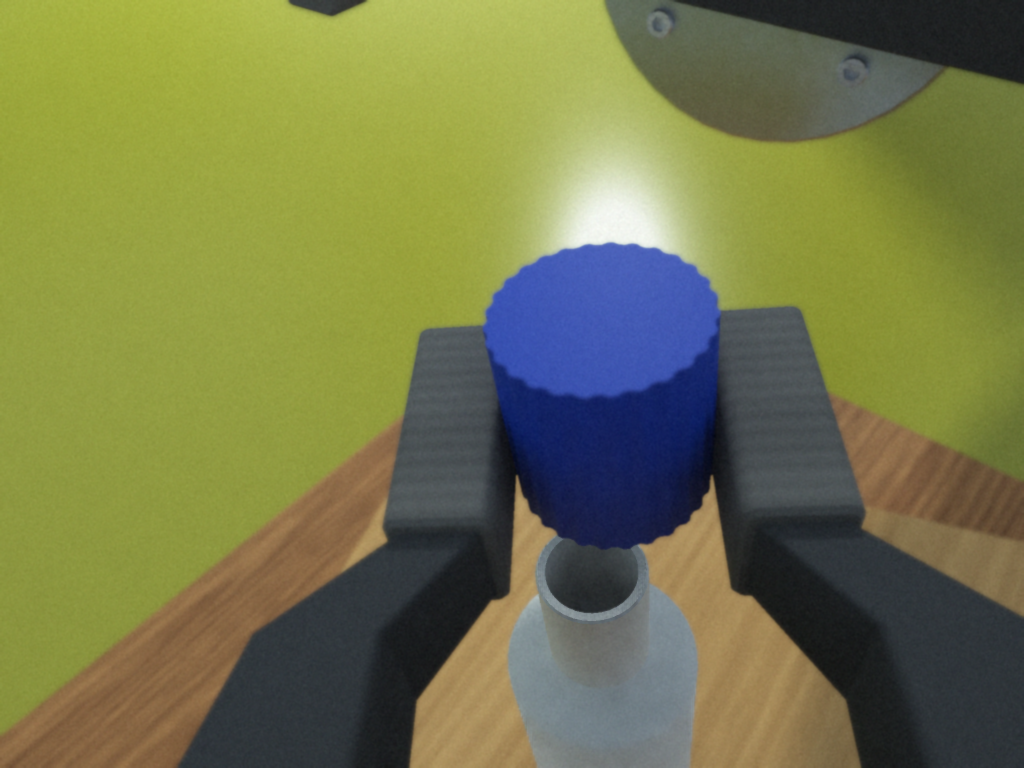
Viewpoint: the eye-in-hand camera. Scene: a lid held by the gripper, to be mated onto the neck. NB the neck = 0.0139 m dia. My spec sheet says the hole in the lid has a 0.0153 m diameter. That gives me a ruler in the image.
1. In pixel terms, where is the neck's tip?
(591, 570)
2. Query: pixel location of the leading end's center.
(613, 467)
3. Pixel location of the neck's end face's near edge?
(595, 623)
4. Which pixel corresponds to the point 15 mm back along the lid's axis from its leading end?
(603, 364)
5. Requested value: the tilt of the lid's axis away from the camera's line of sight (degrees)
38.1
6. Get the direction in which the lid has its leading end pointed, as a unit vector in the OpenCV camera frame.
[0.15, 0.69, 0.71]
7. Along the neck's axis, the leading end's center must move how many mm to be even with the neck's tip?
18.9 mm
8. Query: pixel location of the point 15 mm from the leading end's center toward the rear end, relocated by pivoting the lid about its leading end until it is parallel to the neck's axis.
(607, 364)
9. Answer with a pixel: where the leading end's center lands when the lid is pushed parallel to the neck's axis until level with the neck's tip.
(620, 563)
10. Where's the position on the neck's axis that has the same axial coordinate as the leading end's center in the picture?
(580, 475)
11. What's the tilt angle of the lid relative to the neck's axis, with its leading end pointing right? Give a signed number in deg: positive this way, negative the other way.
1.1
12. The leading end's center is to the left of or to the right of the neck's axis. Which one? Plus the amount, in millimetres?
3.5 mm right
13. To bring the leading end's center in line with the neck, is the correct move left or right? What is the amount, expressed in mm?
3.5 mm left
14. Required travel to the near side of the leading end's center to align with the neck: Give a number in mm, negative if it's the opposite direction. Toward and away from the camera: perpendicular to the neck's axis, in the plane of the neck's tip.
0.7
